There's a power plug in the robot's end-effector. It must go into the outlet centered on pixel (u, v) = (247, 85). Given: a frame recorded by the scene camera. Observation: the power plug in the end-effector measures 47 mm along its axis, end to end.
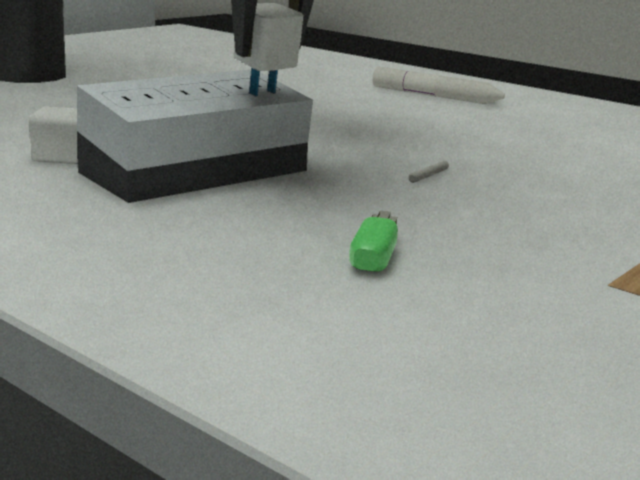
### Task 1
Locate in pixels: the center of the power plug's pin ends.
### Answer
(262, 93)

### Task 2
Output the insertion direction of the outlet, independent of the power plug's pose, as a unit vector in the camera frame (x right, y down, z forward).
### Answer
[-0.12, 0.89, 0.45]

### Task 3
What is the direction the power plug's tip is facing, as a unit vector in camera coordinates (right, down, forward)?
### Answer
[-0.13, 0.88, 0.45]

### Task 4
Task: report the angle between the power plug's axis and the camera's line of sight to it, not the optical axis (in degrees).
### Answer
72°

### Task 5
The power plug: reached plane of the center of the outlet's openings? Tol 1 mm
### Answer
Yes

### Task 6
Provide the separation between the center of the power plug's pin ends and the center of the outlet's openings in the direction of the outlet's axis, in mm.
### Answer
0.2 mm

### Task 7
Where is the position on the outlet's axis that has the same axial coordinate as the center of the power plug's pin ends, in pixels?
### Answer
(247, 85)

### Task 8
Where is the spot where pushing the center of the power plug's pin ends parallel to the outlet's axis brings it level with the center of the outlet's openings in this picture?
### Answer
(262, 94)

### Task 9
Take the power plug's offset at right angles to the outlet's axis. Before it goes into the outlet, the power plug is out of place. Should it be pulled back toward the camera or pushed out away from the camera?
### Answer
Pushed out
